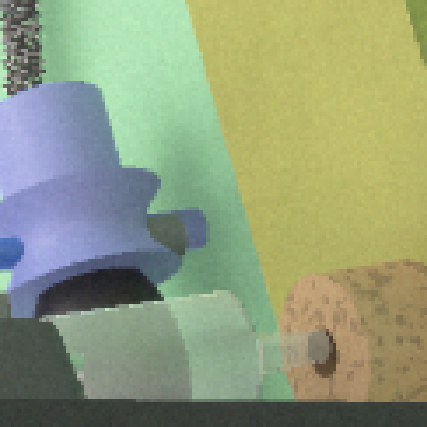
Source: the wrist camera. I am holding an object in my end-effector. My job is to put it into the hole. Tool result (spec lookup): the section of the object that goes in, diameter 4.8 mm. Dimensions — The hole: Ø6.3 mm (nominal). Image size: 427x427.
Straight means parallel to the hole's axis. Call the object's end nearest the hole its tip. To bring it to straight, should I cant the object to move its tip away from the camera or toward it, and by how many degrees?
Tip away from the camera, 5°

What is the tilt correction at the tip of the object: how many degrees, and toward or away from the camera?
5° away from the camera

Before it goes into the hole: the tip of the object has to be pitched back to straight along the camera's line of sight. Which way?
Away from the lens

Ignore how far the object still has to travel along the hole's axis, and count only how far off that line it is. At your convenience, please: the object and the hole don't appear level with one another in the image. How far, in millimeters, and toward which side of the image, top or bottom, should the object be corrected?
Toward the bottom, 0.8 mm
